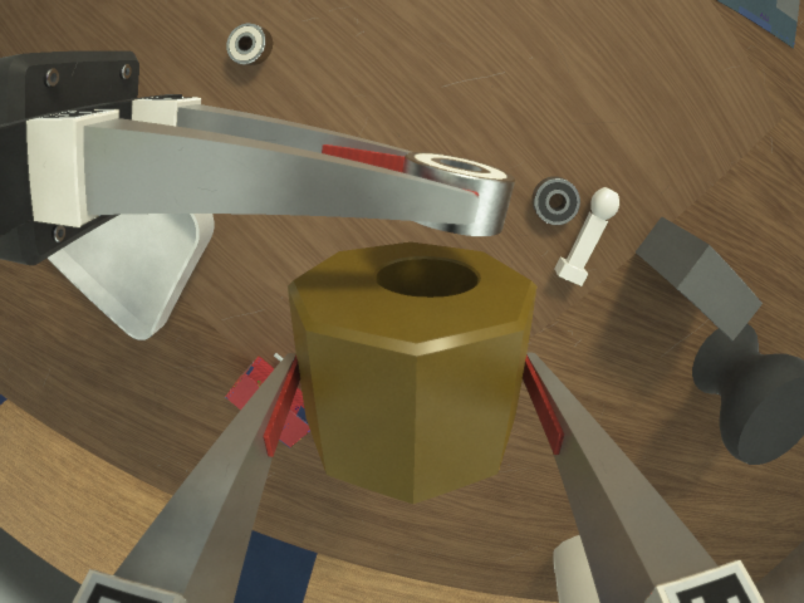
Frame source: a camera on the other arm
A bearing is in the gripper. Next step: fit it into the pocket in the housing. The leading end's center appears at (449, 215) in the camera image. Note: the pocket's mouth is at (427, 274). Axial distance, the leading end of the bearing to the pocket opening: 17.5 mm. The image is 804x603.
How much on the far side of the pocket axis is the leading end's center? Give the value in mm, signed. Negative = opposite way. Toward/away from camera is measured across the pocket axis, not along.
-4
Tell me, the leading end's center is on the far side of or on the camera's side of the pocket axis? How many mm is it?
camera's side, 4 mm
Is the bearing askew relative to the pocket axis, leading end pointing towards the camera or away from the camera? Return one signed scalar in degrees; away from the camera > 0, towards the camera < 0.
1
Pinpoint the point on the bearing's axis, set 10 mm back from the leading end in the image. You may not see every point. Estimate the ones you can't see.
(458, 177)
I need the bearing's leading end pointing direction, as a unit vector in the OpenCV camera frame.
[-0.17, 0.87, 0.46]
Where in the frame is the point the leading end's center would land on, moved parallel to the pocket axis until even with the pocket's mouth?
(447, 280)
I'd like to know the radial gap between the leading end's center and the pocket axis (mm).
6 mm
